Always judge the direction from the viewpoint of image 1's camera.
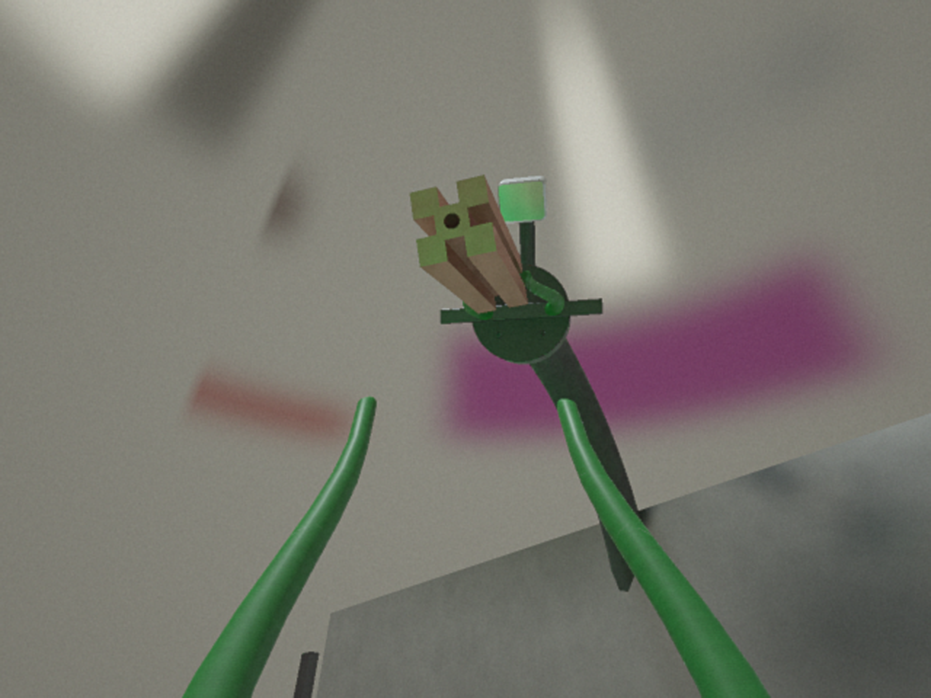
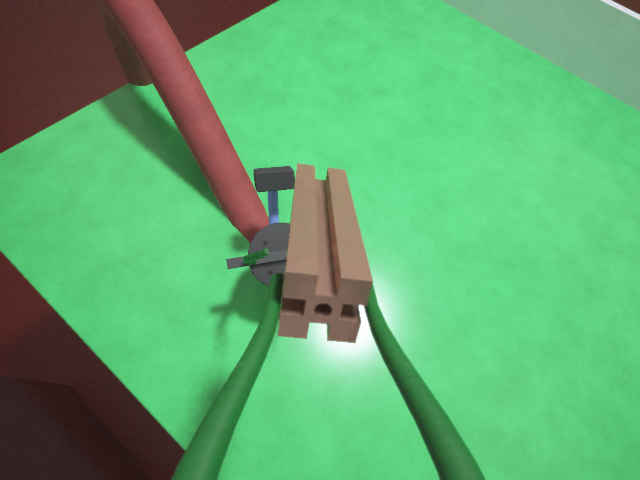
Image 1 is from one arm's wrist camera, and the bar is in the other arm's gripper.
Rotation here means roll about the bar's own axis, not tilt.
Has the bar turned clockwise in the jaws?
no
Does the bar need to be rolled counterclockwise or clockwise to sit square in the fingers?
clockwise
